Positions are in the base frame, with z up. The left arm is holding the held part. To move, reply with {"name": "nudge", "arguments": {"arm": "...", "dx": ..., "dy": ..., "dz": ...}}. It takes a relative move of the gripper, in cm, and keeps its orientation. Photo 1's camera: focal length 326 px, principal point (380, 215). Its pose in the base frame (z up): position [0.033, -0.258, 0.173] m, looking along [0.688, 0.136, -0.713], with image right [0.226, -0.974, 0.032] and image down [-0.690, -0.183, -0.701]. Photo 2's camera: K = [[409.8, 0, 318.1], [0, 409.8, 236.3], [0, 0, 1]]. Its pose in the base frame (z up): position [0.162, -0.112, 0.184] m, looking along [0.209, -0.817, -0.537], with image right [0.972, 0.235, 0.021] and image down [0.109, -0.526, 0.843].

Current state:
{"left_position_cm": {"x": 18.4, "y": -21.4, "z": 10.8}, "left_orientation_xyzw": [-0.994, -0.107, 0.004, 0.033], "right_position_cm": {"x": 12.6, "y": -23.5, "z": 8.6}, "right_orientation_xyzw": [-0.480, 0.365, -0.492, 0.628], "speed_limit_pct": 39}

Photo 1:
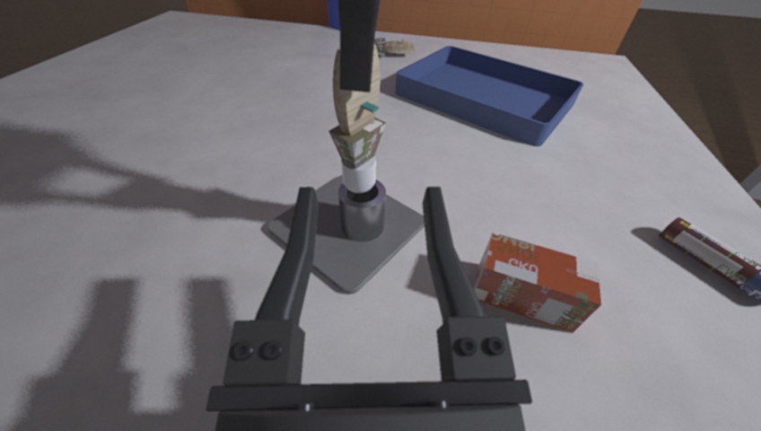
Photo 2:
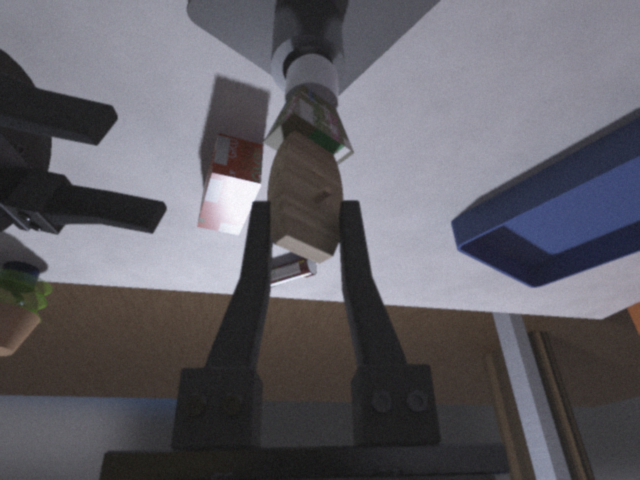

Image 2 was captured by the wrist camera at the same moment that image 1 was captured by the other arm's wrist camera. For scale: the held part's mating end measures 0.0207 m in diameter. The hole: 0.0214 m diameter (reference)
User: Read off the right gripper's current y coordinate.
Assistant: -23.5
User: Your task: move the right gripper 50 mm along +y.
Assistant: {"name": "nudge", "arguments": {"arm": "right", "dx": 0.0, "dy": 5.0, "dz": 0.0}}
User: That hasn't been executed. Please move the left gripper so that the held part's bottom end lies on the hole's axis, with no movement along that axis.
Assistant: {"name": "nudge", "arguments": {"arm": "left", "dx": -0.1, "dy": -0.2, "dz": 0.0}}
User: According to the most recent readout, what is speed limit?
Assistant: 39%
